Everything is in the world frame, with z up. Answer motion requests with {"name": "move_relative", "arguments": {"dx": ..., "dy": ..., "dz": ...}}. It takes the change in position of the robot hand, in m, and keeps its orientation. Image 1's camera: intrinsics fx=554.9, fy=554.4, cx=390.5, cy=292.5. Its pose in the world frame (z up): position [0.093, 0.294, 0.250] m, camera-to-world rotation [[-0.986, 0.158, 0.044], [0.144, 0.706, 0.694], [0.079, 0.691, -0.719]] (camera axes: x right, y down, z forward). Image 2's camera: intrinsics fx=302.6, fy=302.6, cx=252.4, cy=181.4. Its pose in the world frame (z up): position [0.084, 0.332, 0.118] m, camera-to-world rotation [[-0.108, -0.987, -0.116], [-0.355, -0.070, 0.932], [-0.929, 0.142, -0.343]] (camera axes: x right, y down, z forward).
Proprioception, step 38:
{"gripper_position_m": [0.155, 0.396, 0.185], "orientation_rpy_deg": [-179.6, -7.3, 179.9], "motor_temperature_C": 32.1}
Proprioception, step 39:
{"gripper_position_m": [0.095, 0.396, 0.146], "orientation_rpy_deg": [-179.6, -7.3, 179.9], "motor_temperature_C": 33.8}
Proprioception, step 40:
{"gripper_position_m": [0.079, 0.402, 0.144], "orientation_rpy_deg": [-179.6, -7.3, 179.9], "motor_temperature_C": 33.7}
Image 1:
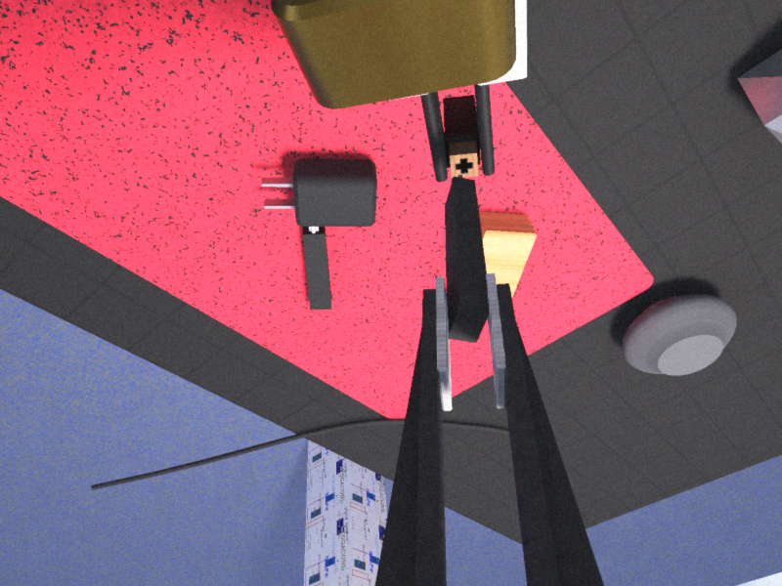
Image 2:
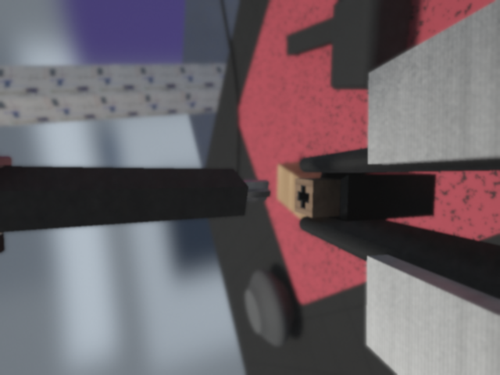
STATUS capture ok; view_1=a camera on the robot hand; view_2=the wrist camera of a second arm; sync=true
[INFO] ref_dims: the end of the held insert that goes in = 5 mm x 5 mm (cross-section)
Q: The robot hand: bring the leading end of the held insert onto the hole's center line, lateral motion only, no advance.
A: {"name": "move_relative", "arguments": {"dx": -0.002, "dy": 0.002, "dz": 0.000}}
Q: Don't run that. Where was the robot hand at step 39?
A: [0.095, 0.396, 0.146]
